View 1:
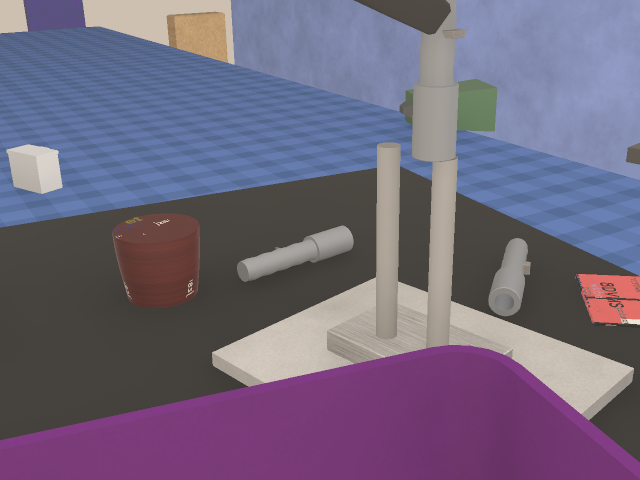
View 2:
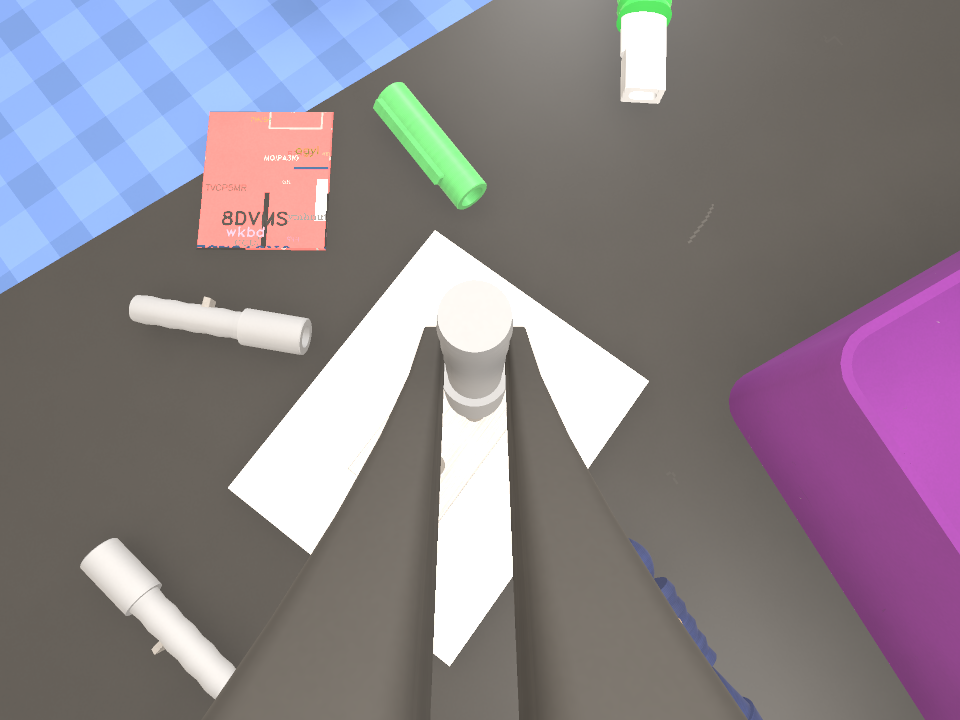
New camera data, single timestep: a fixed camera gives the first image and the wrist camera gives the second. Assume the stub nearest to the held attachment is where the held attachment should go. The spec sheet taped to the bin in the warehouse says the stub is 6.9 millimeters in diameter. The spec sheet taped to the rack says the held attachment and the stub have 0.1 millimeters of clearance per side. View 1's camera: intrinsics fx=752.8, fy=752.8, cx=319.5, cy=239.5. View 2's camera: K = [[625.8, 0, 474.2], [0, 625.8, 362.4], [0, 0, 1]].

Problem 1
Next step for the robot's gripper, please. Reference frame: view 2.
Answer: Move the held attachment 3 mm toward the top of the picture. Then guide it straight on.
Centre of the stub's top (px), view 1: [445, 157]
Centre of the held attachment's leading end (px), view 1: [433, 156]
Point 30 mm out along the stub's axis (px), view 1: [449, 46]
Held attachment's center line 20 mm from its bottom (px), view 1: [436, 84]
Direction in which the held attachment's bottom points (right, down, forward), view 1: [0.02, 0.93, 0.37]
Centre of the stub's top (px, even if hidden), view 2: [474, 374]
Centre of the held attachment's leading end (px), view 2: [474, 389]
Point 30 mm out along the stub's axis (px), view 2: [474, 340]
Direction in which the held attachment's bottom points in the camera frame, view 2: [0.00, 0.19, 0.98]
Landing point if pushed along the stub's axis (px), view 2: [474, 389]
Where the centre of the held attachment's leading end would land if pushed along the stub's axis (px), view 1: [433, 157]
